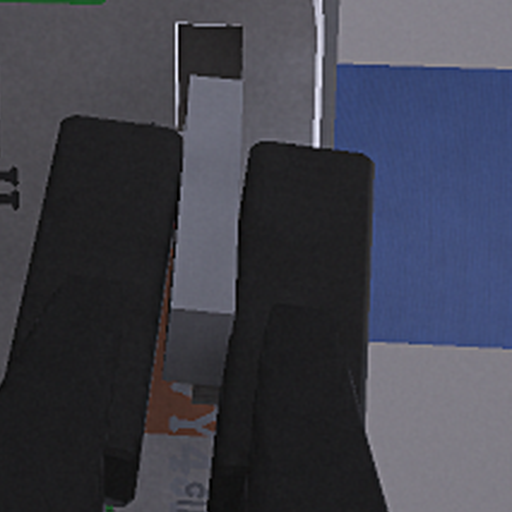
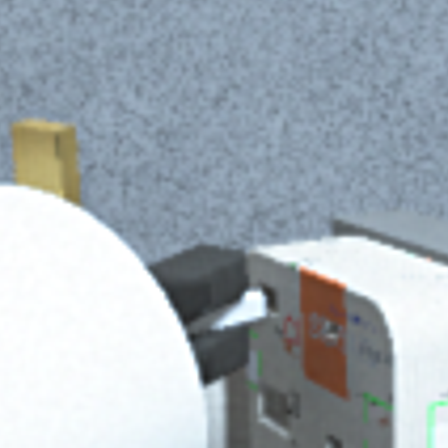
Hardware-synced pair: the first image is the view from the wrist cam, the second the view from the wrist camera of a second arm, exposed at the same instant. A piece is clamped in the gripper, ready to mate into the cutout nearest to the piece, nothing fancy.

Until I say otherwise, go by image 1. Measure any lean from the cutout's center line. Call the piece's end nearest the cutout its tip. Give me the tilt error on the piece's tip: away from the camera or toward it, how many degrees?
Toward the camera, 21°
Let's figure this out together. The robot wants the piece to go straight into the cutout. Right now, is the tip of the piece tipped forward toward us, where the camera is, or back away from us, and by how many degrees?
Forward toward us, 21 degrees.
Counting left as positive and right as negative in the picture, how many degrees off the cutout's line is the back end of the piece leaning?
-4°
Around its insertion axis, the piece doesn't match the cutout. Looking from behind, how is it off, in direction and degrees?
Clockwise by 6°
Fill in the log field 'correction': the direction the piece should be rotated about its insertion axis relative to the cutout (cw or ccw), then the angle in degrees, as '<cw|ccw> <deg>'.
ccw 6
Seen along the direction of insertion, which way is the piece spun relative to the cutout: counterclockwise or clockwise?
It's spun clockwise.
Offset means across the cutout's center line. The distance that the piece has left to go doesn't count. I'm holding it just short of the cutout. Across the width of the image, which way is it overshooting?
To the right.
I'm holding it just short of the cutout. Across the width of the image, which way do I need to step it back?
To the left.
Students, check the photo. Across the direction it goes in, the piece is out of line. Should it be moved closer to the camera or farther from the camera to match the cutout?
Closer
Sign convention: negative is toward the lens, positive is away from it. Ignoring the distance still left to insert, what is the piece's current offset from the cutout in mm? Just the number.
1
